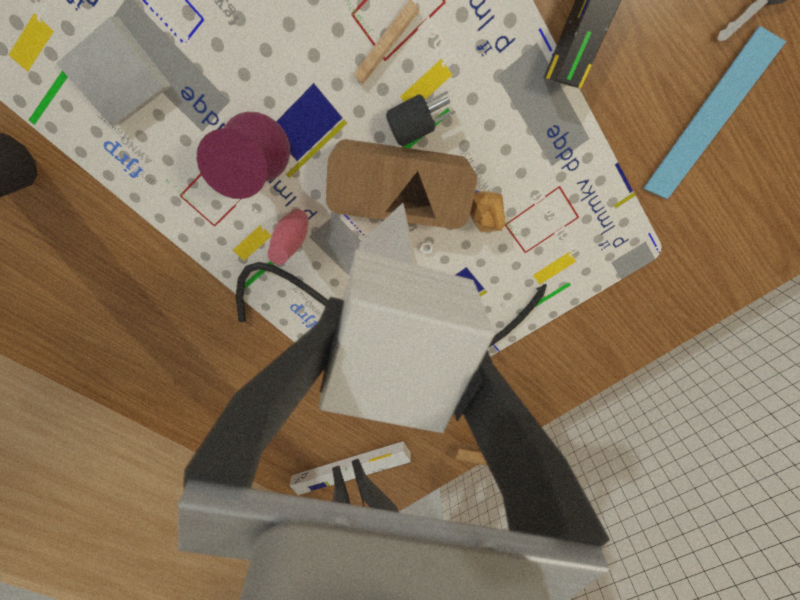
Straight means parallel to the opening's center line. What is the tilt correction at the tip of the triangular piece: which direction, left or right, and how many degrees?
Right, 2°
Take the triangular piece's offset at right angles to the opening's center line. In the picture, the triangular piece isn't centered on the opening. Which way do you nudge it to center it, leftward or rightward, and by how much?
Rightward, 14.3 mm
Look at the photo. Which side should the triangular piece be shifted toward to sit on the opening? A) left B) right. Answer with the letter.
B
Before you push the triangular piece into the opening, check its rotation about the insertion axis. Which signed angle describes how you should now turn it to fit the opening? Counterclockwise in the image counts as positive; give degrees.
+9°
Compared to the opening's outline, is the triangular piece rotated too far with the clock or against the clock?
with
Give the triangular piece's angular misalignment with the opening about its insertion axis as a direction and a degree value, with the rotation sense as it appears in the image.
clockwise 9 deg
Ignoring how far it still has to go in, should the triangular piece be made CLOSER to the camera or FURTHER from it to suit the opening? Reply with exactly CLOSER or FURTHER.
CLOSER
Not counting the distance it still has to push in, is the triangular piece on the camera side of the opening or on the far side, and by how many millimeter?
On the far side, 4.9 mm.
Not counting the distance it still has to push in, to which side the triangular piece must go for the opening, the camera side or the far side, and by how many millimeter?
To the camera side, 4.9 mm.
